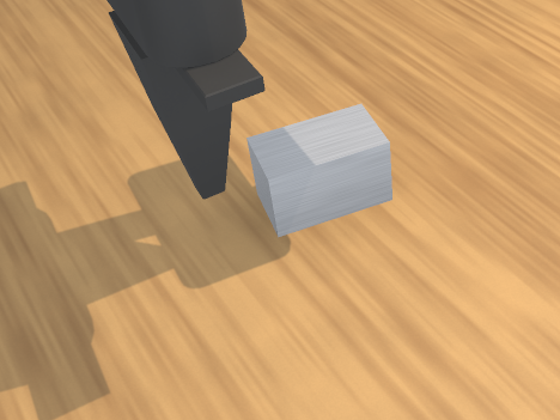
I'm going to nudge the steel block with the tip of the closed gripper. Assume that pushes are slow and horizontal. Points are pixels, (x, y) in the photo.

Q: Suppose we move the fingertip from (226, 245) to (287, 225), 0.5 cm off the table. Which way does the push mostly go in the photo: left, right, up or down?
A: right

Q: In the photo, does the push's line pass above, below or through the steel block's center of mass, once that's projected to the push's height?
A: Below it

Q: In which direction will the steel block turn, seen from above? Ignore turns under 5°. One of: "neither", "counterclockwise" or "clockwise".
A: counterclockwise
